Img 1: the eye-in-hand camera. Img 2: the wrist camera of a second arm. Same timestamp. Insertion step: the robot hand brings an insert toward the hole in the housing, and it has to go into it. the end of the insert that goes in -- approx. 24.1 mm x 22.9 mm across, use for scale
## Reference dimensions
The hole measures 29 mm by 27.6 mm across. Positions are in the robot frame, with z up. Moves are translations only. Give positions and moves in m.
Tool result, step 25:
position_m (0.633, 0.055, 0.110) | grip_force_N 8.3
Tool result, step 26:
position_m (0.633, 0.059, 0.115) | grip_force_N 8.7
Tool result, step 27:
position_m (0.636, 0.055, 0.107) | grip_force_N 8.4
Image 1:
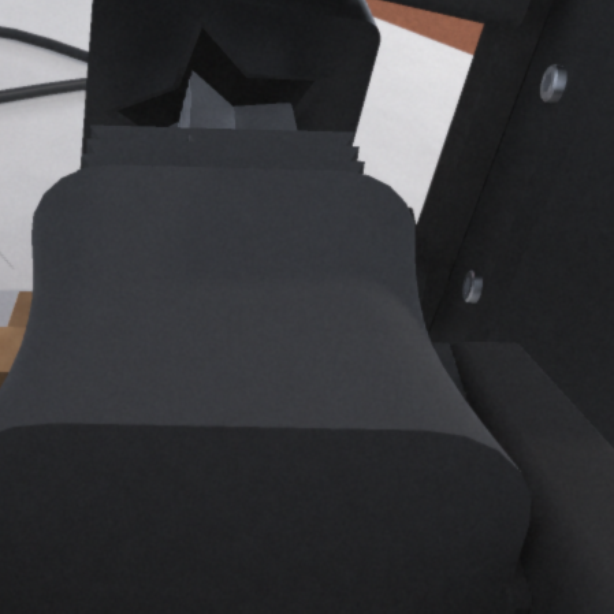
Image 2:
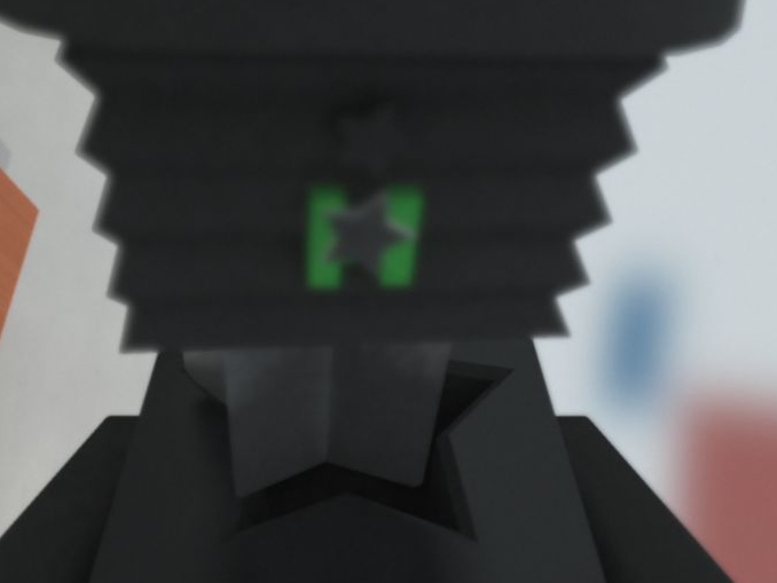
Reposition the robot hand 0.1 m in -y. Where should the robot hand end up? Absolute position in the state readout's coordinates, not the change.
(0.636, -0.045, 0.107)
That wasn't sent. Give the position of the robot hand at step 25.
(0.633, 0.055, 0.110)
